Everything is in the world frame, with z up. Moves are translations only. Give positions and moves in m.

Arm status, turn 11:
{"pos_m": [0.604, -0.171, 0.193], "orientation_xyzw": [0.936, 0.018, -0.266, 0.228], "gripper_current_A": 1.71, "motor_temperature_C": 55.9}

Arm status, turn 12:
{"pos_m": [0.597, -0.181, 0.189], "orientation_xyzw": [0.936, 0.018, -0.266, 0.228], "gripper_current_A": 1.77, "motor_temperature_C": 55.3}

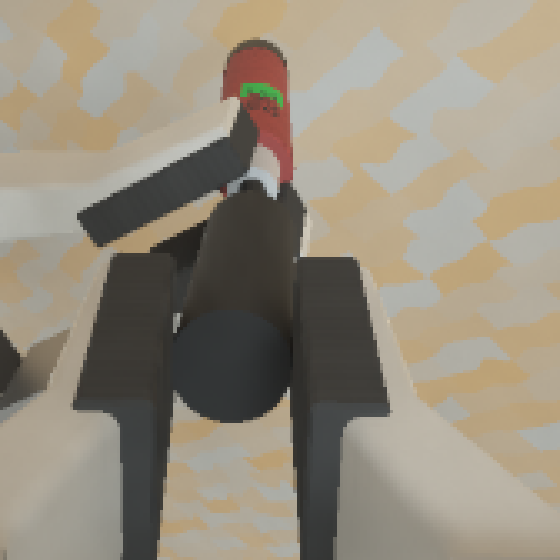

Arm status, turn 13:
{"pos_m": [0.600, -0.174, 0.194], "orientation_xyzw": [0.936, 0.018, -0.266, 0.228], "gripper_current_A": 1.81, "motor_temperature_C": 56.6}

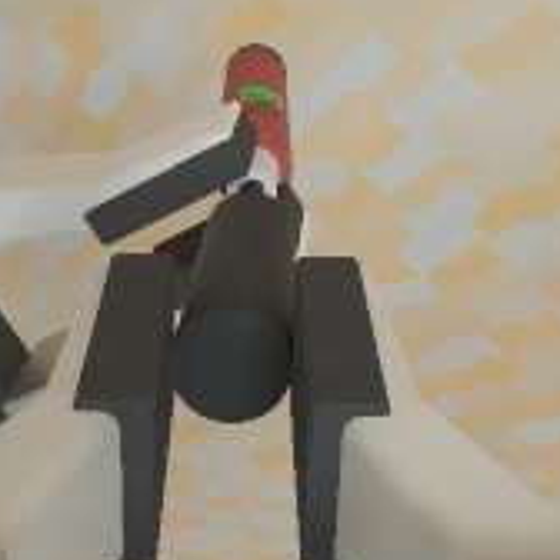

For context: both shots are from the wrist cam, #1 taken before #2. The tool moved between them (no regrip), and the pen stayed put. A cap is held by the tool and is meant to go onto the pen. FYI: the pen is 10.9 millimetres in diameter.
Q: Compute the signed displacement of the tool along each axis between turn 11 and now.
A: [-0.004, -0.003, 0.001]
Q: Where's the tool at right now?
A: [0.600, -0.174, 0.194]
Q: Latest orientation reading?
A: [0.936, 0.018, -0.266, 0.228]
